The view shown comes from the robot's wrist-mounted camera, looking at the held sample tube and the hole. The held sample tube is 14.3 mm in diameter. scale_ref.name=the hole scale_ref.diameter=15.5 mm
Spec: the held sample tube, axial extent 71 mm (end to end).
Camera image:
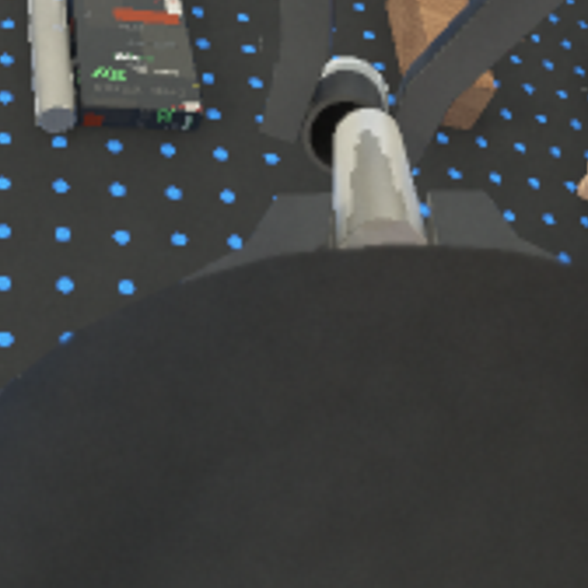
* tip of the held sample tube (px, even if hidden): (367, 139)
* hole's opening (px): (345, 136)
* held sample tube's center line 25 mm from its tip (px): (372, 173)
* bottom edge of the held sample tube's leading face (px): (367, 168)
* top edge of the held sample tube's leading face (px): (367, 110)
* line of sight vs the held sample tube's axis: 15°
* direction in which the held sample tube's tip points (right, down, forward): [-0.04, -0.38, 0.93]
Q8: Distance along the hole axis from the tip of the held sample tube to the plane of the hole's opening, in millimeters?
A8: Unclear from nearly end-on: about 0 to 16 mm. A look from the side would help.
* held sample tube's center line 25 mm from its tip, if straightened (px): (369, 170)
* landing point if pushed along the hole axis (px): (367, 136)
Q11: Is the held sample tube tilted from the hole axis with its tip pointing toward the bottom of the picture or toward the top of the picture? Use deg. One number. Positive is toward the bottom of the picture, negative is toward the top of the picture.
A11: -1
